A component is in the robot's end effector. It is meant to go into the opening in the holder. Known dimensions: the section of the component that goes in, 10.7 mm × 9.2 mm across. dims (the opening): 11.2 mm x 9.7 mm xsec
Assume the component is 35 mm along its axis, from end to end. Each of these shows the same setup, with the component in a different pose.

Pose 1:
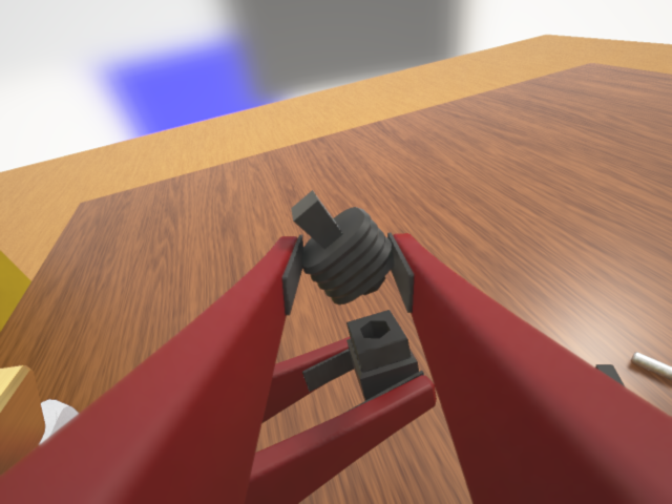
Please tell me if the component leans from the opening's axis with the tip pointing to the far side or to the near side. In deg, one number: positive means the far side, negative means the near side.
3.1
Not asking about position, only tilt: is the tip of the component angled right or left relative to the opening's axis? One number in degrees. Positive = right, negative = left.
25.9
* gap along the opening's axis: 17.9 mm

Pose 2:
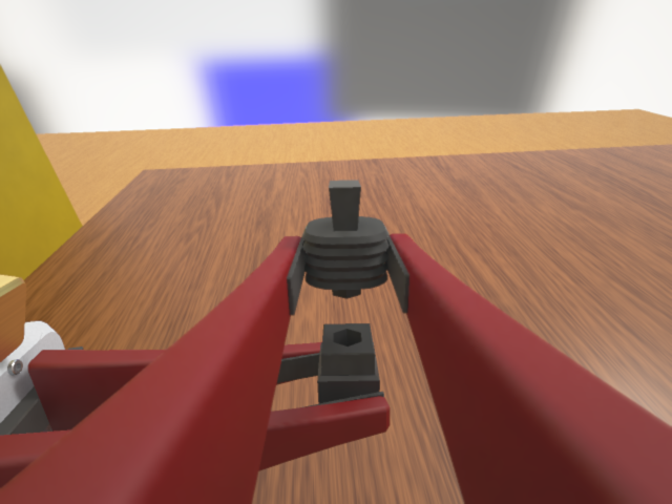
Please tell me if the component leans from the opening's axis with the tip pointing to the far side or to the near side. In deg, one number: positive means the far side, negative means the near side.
0.0
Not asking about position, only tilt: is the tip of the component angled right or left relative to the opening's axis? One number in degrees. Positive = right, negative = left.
0.0
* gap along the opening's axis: 17.1 mm

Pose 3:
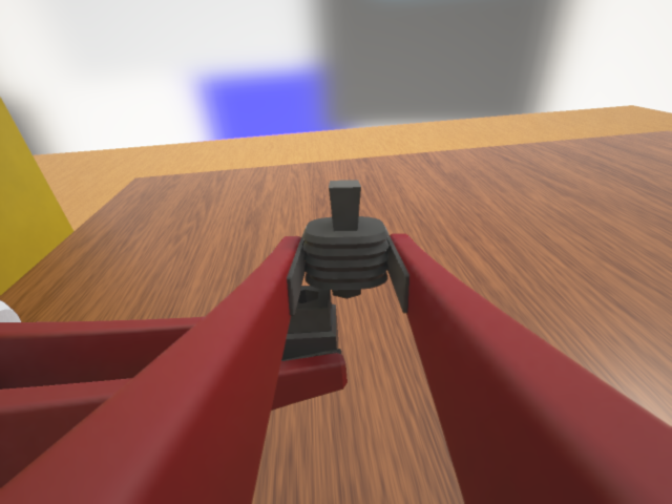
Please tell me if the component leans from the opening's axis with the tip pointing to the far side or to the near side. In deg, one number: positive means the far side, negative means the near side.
1.6
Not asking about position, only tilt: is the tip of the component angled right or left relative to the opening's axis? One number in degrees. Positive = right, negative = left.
-2.2
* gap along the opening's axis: 1.0 mm
